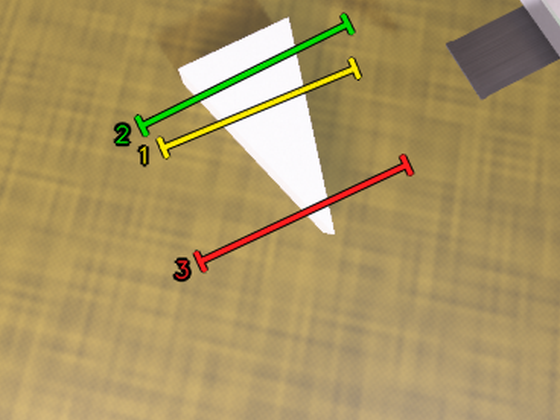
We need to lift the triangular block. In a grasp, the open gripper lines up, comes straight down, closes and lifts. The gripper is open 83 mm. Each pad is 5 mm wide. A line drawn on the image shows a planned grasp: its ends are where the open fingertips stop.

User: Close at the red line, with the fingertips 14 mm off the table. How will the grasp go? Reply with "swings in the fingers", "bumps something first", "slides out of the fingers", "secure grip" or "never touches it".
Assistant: secure grip
